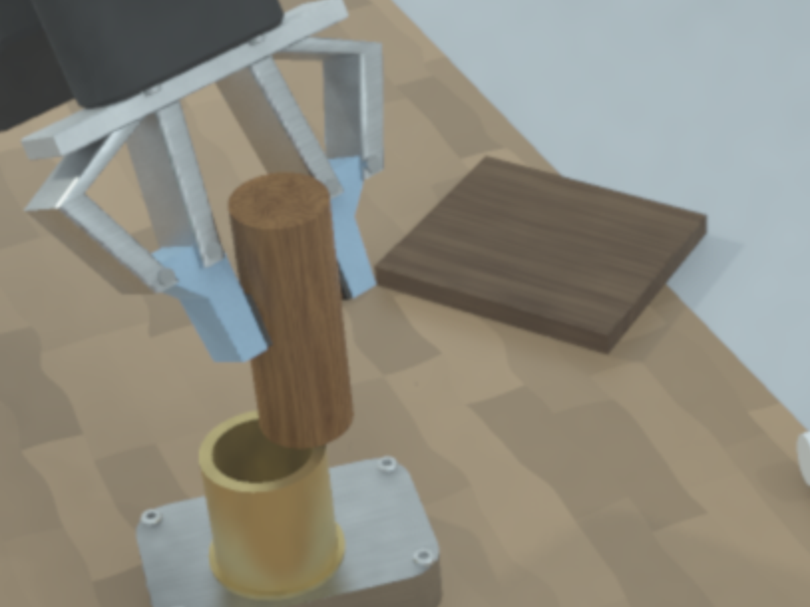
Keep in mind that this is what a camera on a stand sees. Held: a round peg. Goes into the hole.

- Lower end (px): (306, 417)
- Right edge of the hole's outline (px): (313, 442)
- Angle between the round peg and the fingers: 27°
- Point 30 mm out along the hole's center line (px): (250, 364)
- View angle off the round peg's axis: 51°
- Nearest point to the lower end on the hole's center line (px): (262, 446)
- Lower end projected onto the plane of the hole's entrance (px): (307, 420)
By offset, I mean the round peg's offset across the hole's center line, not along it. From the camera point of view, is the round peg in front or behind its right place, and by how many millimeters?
Behind, 10 mm
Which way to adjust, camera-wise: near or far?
Near.
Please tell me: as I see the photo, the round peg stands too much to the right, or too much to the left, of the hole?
Too much to the right
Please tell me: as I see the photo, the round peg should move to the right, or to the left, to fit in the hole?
To the left
